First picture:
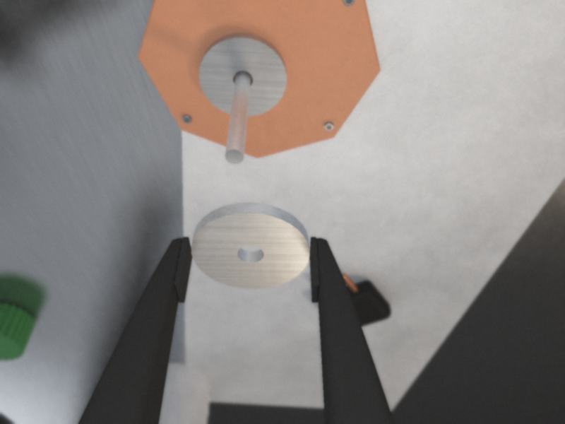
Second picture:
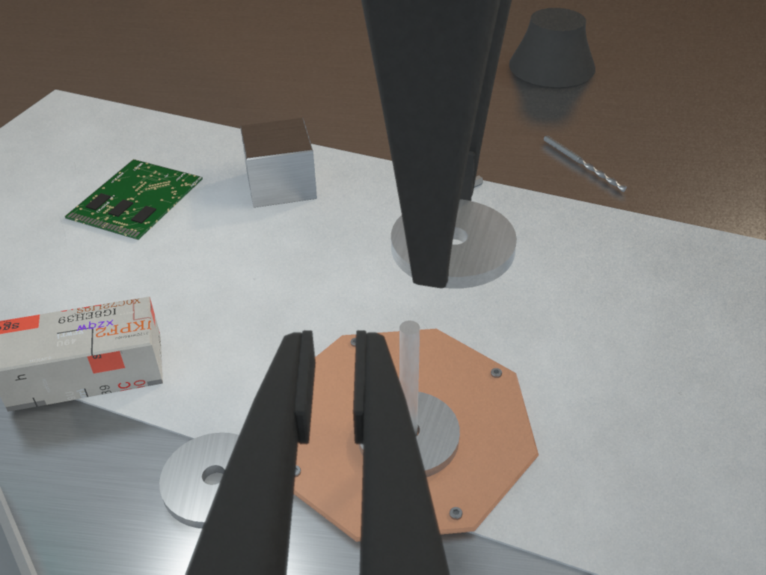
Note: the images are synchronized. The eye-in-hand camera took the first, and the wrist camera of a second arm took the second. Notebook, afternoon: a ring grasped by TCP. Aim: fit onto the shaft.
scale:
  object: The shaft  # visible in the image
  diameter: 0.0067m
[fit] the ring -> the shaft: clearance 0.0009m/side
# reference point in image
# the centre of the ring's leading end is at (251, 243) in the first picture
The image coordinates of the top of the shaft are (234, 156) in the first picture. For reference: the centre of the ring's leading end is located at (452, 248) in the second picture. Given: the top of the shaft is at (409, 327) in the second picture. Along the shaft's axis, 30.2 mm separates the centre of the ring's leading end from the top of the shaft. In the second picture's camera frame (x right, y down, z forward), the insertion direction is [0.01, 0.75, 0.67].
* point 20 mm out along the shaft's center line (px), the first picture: (230, 195)
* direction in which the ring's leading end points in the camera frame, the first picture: [0.00, -0.71, 0.70]
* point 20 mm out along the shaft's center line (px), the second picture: (410, 281)
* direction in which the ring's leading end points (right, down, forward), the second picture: [0.01, 0.75, 0.67]
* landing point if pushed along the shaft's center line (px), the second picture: (448, 319)
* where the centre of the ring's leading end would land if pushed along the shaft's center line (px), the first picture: (255, 181)

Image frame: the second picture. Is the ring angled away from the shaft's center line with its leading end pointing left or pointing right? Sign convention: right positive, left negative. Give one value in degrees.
0

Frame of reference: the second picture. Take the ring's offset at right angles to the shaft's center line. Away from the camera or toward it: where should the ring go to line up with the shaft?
Toward it

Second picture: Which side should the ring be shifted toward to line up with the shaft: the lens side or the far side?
the lens side

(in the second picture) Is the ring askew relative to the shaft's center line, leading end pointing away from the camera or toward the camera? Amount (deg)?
0°

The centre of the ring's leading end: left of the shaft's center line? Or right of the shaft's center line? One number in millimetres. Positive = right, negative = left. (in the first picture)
+8
